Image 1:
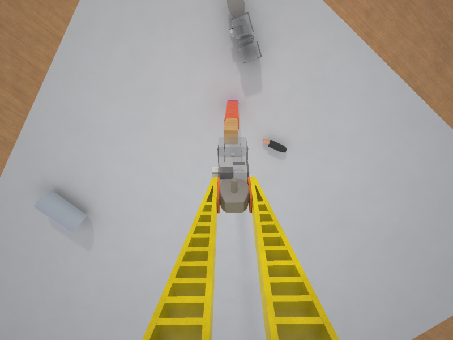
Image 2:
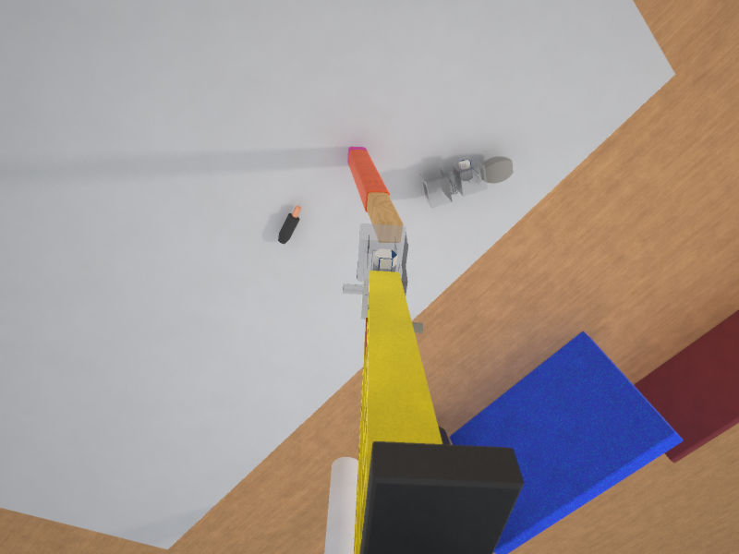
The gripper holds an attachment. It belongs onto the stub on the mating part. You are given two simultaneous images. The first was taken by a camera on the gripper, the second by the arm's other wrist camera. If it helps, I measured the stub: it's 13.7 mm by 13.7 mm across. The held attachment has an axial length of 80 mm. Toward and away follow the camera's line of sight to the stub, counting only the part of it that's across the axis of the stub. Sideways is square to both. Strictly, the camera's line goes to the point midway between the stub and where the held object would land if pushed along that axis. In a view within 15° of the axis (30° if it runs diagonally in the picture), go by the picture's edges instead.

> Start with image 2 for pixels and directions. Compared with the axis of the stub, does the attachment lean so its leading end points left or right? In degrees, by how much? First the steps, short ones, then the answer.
Leading end at (381, 244)
20 mm back along its center line: (382, 263)
If it were straight, that would be at (387, 262)
The difference has a component of 5.7 px left
At about 1.92 px/mm, that's 5.7 / 1.92 = 3.0 mm
Its rear end leans asin(3.0 / 20) = 9° that way, so its leading end points right
Answer: right, 9 deg

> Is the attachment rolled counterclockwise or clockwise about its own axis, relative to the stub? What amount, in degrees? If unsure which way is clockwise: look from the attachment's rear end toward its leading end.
counterclockwise, 1 deg

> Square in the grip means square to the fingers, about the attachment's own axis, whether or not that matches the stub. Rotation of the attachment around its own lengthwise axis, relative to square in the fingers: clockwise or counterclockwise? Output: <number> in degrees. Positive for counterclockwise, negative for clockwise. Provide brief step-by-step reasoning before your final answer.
Across its leading end, its midline runs from (358, 243) to (403, 246)
Square in the fingers, that would run from (358, 243) to (403, 246)
So it's rolled about 0°
Answer: 0

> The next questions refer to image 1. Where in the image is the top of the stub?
(230, 137)

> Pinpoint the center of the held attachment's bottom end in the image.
(232, 149)

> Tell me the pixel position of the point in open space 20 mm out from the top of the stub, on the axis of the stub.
(230, 144)

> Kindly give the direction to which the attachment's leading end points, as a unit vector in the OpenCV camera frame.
[0.00, -0.54, 0.84]

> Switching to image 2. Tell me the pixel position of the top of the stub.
(390, 232)

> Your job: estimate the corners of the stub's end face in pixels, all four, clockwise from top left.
(380, 221), (403, 221), (400, 243), (378, 242)

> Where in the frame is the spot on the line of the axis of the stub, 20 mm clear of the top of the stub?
(397, 248)

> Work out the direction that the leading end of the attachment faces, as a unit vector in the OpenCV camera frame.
[0.00, -0.54, 0.84]

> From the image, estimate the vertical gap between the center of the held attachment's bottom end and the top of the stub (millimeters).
12.4 mm

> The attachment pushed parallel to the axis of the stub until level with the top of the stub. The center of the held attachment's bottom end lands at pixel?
(377, 235)

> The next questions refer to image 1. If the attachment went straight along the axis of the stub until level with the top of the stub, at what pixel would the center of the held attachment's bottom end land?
(232, 145)

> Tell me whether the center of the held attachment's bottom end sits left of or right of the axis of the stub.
right

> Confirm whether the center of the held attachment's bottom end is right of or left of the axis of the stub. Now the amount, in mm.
right, 2.2 mm
